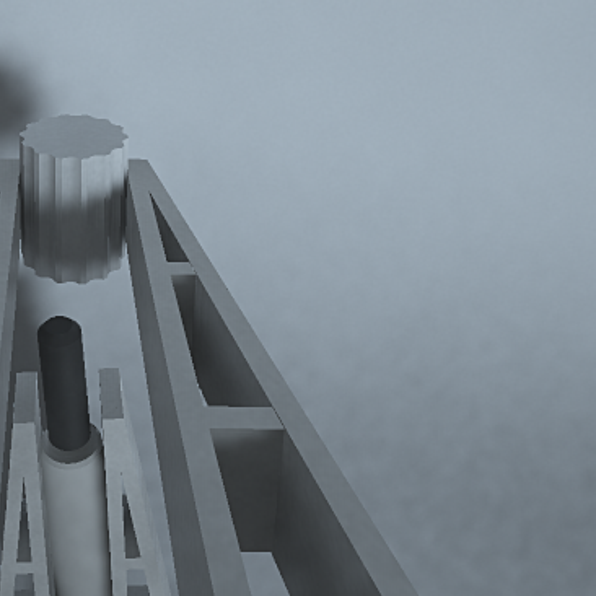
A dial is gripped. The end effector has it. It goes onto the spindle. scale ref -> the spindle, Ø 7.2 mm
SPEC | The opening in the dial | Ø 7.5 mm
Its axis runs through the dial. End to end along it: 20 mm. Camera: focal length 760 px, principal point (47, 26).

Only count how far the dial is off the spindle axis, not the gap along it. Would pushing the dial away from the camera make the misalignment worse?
No
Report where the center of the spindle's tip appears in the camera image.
(58, 324)
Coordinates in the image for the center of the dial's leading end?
(72, 253)
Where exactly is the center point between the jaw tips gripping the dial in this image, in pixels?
(72, 191)
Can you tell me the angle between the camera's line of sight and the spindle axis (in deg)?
52°
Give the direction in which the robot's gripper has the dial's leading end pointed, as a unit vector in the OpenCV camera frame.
[0.00, 0.96, 0.28]
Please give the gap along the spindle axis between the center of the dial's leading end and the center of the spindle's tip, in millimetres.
14.0 mm
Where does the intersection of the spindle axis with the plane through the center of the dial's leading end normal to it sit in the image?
(50, 248)
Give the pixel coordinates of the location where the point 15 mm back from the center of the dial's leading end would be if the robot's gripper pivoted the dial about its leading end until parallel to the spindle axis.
(64, 164)
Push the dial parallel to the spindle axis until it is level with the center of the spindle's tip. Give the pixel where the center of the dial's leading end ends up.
(80, 330)
